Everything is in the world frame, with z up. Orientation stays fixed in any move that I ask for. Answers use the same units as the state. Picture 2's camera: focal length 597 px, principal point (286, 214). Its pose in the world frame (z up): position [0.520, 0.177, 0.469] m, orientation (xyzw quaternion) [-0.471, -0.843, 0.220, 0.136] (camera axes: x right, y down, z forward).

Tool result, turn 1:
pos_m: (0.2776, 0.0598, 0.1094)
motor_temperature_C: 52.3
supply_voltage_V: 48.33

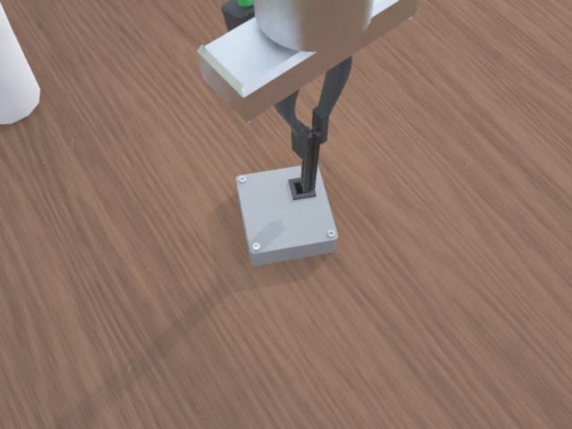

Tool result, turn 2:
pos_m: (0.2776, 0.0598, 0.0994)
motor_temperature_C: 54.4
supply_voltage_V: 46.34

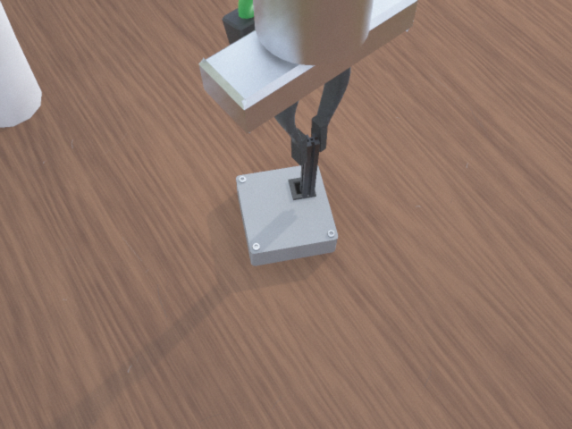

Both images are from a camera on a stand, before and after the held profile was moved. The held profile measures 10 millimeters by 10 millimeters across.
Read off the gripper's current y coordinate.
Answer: 0.0598 m
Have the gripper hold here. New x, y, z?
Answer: (0.2776, 0.0598, 0.0994)
